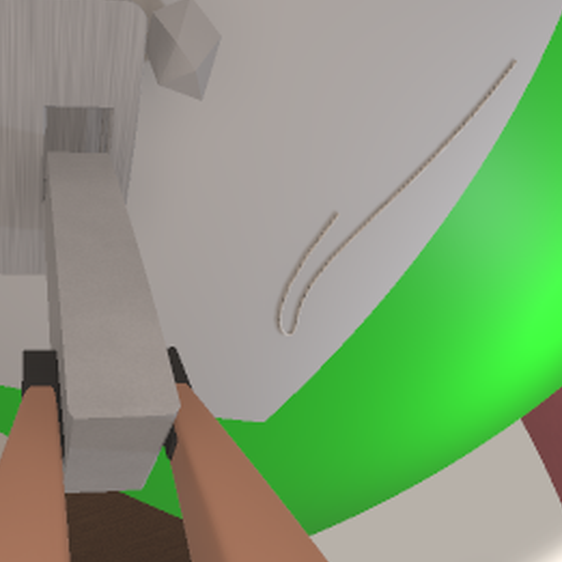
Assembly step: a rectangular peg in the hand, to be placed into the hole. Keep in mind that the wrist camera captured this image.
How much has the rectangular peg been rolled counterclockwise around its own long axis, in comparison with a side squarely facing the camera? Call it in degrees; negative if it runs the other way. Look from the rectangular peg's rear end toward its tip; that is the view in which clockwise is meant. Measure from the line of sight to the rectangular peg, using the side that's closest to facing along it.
-11
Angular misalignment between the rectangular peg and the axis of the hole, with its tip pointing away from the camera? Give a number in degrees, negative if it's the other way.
0
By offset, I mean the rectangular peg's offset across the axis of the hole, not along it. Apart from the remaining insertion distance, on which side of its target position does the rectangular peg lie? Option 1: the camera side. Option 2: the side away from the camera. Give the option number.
2
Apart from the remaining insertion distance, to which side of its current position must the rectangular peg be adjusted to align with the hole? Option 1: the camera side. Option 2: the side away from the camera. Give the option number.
1
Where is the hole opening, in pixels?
(76,157)
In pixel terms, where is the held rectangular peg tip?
(74,195)
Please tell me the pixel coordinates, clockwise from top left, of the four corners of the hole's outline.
(46,108), (111,110), (102,201), (43,201)
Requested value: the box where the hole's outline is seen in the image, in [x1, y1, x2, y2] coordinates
[43, 108, 111, 201]
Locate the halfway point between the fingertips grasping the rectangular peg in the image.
(100,359)
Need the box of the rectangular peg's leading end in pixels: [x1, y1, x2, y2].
[47, 153, 104, 233]
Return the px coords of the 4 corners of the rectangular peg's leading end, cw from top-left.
(50,153), (104,154), (96,233), (47,233)
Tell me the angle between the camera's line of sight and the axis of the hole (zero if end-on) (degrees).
27 degrees
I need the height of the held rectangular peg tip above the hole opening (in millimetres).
3 mm
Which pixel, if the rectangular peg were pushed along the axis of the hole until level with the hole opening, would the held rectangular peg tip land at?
(74,192)
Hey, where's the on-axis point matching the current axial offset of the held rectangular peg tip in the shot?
(76,160)
